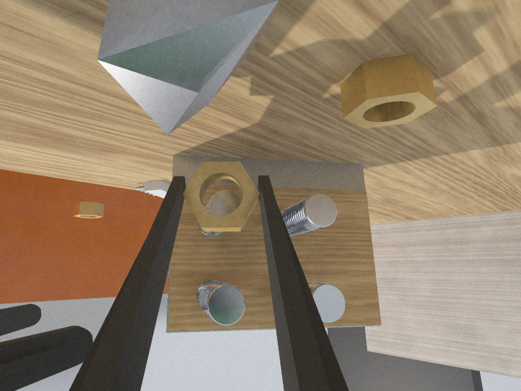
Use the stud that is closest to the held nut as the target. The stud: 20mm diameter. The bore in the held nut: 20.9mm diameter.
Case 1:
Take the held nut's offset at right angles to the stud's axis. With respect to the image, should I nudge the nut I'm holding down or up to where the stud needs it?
down

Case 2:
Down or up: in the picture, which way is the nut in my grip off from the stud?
up

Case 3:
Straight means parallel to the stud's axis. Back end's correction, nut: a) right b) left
a

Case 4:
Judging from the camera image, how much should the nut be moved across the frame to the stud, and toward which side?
2.7 mm toward the right

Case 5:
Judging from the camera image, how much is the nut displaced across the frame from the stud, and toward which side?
2.7 mm toward the left

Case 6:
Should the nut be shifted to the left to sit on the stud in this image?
No
